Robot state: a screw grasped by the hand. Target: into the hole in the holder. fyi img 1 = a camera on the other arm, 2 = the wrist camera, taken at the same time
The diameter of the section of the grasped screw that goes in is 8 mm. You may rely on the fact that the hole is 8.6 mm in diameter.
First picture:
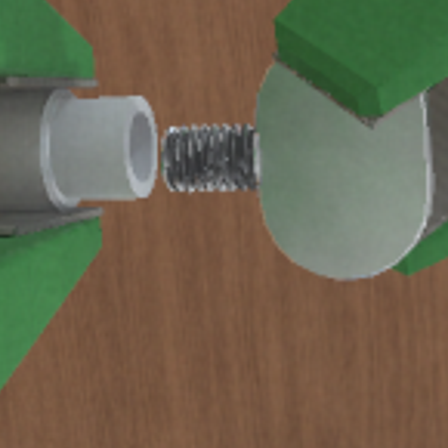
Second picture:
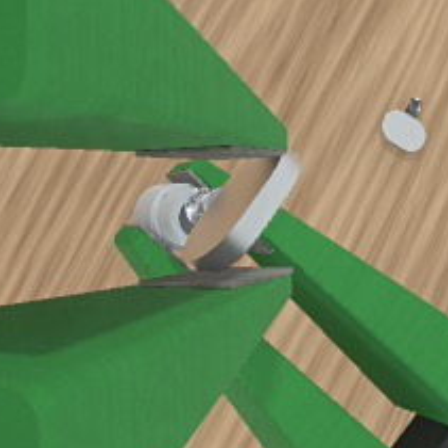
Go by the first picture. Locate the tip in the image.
(169, 159)
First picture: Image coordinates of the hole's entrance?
(141, 147)
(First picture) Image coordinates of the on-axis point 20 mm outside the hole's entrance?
(307, 141)
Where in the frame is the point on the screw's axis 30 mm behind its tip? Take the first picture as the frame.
(422, 151)
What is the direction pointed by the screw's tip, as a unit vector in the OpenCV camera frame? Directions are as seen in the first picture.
[-0.89, 0.03, 0.45]
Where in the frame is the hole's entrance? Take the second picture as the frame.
(197, 218)
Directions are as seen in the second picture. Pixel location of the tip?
(202, 207)
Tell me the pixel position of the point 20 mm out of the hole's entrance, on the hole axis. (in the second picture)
(234, 219)
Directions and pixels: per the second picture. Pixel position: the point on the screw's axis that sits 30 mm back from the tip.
(262, 207)
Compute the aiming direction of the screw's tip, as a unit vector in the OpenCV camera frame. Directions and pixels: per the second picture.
[-0.32, 0.01, 0.95]
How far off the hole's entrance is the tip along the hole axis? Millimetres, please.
2.9 mm
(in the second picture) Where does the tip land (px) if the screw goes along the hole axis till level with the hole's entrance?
(197, 207)
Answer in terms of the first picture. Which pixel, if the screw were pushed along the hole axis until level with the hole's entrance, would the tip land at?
(146, 160)
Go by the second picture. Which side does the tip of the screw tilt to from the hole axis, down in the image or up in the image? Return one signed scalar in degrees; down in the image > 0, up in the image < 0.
0.0
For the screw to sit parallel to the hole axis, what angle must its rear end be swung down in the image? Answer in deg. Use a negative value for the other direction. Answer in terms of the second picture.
0.0
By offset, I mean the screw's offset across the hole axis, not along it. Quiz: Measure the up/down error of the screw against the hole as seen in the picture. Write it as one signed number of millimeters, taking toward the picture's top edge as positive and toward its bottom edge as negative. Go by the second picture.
+2.3 mm
